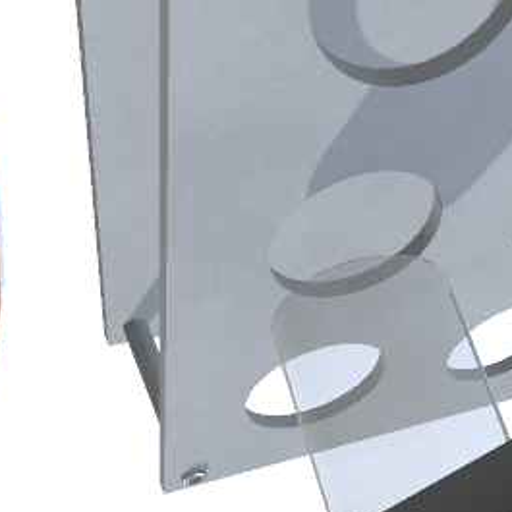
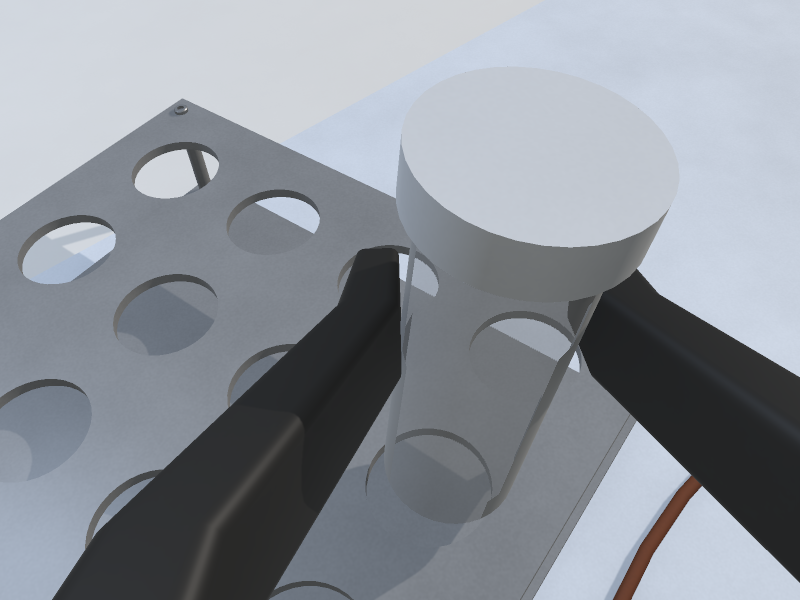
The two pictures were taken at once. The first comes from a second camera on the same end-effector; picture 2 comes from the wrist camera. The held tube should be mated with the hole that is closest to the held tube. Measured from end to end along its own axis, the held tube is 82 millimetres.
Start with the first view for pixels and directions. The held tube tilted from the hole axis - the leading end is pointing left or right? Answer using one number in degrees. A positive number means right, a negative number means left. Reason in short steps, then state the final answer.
Leading end at [360, 305]
20 mm back along its center line: [402, 425]
If it were straight, that would be at [416, 419]
The difference has a component of 14.9 px left
At about 7.17 px/mm, that's 14.9 / 7.17 = 2.1 mm
Its rear end leans asin(2.1 / 20) = 6° that way, so its leading end points right
Final answer: +6
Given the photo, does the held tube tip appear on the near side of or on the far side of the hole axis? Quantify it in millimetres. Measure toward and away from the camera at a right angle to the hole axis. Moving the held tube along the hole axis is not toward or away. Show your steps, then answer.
The first view: leading end at [360, 305], hole at [358, 238]
The second view: leading end at [448, 462], hole at [428, 484]
Let g be the gap along the axis, d the offset away from the first view's camera, and s the offset to the right in the first view
s ≈ -4.0 mm
In the first view it looks 8.6 mm out along the axis: 0.83 g + 0.56 d + 0.01 s = 8.6
In the second view it looks 4.6 mm out along the axis: 0.42 g + 0.9 d + 0.12 s = 4.6
Solving: g = 9.6 mm, d = 1.1 mm
Final answer: far side, 1.1 mm
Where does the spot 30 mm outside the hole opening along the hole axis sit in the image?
[441, 405]
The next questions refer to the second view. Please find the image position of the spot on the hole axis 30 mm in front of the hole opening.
[429, 413]
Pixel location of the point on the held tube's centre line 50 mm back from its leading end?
[491, 312]
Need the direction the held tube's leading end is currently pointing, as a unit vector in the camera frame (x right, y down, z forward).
[-0.07, 0.63, 0.78]
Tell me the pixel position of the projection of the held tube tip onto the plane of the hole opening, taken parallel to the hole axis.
[447, 482]
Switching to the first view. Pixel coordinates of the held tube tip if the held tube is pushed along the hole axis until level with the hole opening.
[335, 253]
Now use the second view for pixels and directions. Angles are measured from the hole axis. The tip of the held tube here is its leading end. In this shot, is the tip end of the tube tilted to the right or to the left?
It's tilted to the left.
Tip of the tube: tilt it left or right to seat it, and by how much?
Right by 6°
